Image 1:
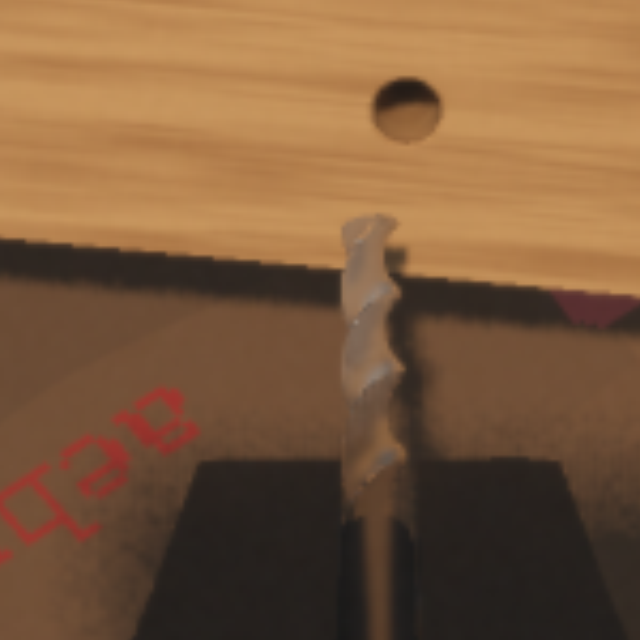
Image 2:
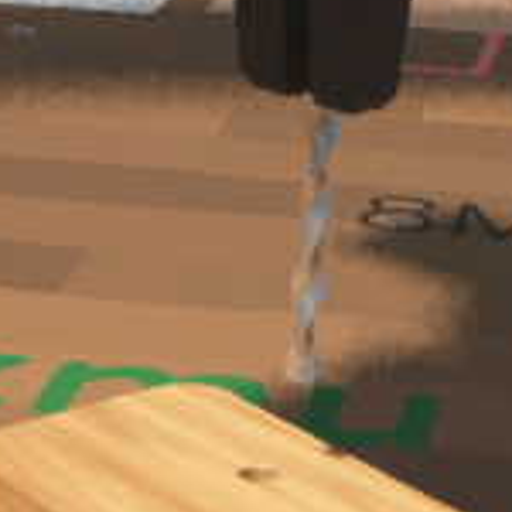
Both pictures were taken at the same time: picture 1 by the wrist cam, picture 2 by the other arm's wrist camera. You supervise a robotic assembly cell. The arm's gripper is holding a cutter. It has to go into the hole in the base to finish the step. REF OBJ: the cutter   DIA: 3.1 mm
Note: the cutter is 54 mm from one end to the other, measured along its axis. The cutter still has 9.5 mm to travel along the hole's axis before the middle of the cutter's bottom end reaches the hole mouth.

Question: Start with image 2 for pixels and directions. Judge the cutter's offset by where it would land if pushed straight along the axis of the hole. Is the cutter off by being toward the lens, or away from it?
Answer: Away from the lens, 1 mm.
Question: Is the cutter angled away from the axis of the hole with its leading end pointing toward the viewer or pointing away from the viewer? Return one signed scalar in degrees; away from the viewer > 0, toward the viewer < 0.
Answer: -4
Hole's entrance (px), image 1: (406, 113)
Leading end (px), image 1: (369, 226)
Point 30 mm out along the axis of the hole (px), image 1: (414, 340)
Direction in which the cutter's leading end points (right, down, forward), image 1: [-0.01, -0.45, 0.89]
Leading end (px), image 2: (299, 380)
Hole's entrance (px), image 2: (259, 472)
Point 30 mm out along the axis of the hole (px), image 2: (269, 175)
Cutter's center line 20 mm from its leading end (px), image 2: (317, 177)
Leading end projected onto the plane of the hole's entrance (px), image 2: (295, 471)
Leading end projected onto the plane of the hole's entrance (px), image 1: (369, 161)
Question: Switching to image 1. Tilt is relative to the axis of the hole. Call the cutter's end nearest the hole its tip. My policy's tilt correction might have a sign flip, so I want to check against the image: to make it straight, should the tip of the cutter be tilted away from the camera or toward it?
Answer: The tip should be tilted away from the camera.
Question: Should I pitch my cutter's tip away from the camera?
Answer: Yes.
